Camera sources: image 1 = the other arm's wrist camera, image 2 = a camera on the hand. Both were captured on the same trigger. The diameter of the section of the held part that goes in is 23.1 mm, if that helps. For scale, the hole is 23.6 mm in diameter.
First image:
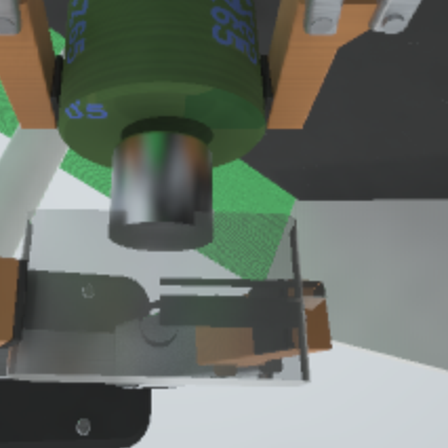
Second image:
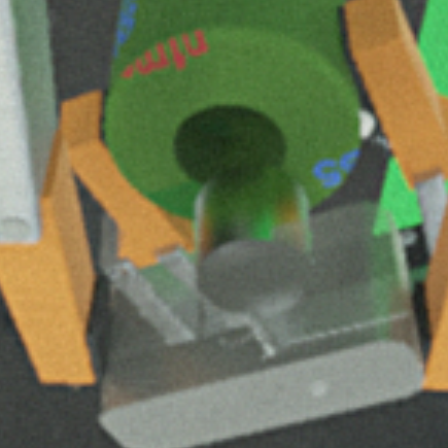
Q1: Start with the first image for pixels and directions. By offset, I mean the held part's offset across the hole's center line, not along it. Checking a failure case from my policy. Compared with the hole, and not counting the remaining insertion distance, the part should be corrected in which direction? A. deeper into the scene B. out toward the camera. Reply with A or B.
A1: A
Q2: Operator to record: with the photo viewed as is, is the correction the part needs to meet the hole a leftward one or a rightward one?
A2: Rightward
